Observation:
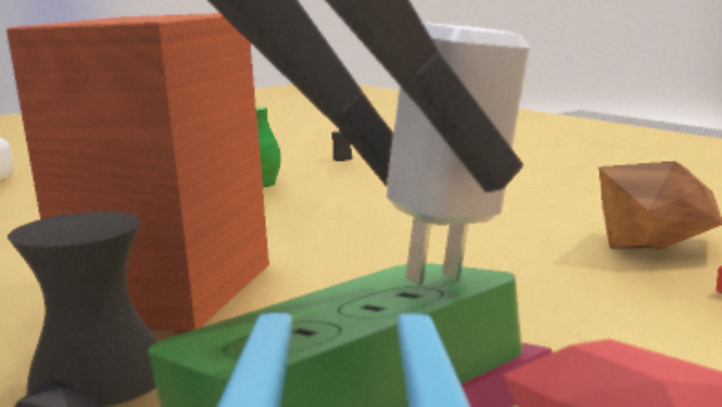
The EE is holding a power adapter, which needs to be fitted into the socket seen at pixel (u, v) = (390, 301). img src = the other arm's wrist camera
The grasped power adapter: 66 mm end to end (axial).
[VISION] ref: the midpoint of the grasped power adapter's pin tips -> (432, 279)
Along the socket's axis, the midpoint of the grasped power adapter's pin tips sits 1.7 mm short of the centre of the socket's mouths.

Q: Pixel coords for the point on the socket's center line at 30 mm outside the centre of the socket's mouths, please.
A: (376, 188)

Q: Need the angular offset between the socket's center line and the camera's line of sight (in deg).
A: 75°

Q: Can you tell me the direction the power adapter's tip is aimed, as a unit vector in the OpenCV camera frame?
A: [-0.11, 0.94, 0.33]

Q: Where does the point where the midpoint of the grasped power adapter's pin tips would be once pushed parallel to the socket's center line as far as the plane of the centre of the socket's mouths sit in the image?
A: (433, 285)

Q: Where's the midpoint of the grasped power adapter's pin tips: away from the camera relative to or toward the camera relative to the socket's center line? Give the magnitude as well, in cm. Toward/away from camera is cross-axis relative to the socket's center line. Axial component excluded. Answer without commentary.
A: Away, 1.16 cm

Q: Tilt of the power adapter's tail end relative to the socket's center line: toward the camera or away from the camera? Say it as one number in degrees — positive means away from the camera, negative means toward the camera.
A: -5

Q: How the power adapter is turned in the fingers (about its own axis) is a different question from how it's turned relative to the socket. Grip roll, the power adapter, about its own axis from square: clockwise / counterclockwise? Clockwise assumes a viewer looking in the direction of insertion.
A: Counterclockwise

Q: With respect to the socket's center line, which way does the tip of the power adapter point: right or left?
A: Left

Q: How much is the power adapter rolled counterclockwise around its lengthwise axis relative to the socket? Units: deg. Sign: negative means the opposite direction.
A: -8

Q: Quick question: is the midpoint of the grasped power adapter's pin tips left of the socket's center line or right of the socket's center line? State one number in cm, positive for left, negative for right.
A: -1.19
